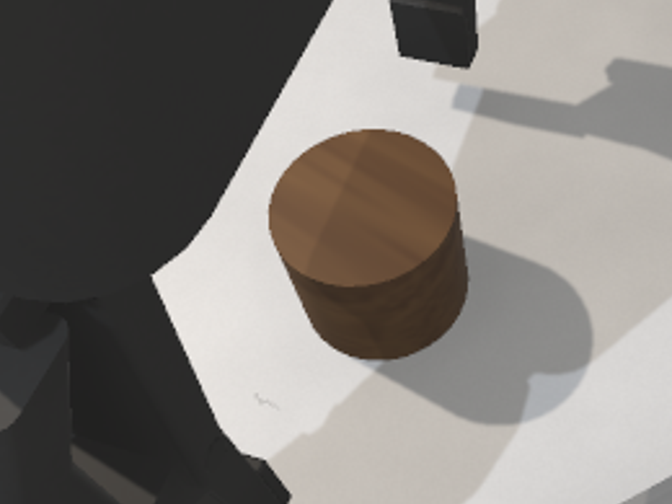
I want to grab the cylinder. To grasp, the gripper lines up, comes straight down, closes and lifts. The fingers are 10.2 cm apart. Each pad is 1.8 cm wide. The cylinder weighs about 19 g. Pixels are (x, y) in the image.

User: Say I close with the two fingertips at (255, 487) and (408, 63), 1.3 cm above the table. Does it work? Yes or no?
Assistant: Yes
